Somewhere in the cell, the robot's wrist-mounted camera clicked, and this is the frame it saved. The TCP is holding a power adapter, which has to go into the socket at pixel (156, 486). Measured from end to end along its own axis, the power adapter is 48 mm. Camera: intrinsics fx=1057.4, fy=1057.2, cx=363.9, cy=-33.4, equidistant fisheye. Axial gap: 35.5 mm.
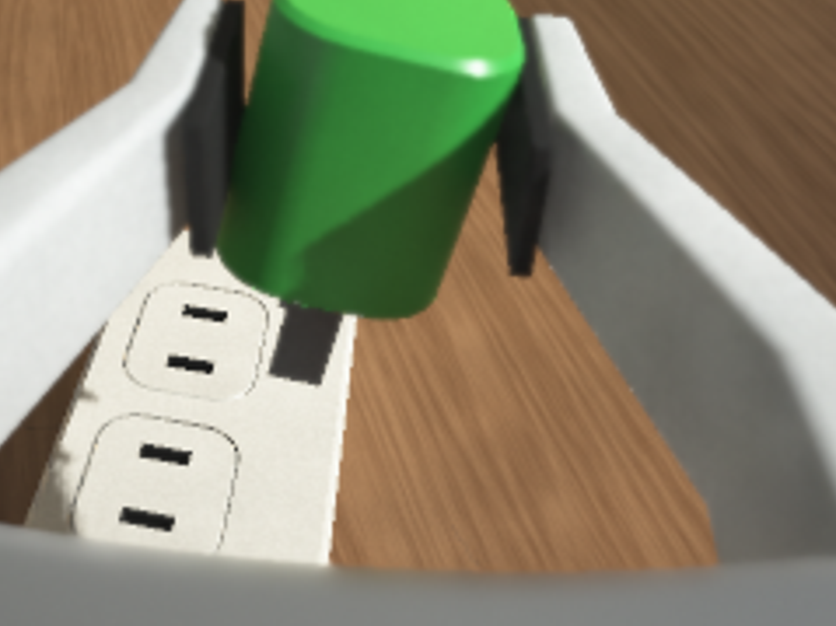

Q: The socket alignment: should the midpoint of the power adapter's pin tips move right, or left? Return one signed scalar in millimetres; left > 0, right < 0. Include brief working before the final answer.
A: Tip at (298, 343), socket at (156, 486)
Gap along the axis ≈ 35.5 mm
Pushed straight in, it lands at (276, 512)
Its miss has a component of 121.5 px right
Scale that way ≈ 6.94 px/mm
Offset = 121.5 / 6.94 = 17.5 mm
Final answer: 17.5

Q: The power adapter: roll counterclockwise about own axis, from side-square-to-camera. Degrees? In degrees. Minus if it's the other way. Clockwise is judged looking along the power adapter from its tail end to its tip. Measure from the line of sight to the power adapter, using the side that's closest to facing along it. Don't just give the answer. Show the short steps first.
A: Across its tip, its midline runs from (273, 338) to (323, 349)
Square to the camera, that would run from (273, 336) to (323, 350)
So it's rolled about 6° counterclockwise
Final answer: 6

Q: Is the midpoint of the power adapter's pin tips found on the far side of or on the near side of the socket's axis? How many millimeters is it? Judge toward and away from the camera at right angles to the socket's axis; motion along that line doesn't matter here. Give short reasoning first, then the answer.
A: Tip at (298, 343), socket at (156, 486)
Gap along the axis ≈ 35.5 mm
Pushed straight in, it lands at (276, 512)
Its miss has a component of 16.4 px to the near side
Scale that way ≈ 5.32 px/mm
Offset = 16.4 / 5.32 = 3.1 mm
Final answer: Near side, 3.1 mm

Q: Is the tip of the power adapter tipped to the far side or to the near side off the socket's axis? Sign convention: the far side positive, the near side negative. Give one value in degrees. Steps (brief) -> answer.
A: If it were straight, the power adapter would be seen about 46° from end-on
It's seen about 48° from end-on
Its tail end leans 48 - 46 = 2° to the far side, so its tip points to the near side
Final answer: -2

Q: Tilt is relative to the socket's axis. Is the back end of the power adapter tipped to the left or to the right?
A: right

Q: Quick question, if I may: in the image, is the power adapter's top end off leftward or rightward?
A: It is off 7° rightward.

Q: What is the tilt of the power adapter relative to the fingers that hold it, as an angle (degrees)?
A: 93°

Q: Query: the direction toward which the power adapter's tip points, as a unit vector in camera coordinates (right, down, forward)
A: [-0.25, 0.90, 0.36]

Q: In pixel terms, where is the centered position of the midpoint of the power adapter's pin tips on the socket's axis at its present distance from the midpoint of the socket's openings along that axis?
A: (157, 314)
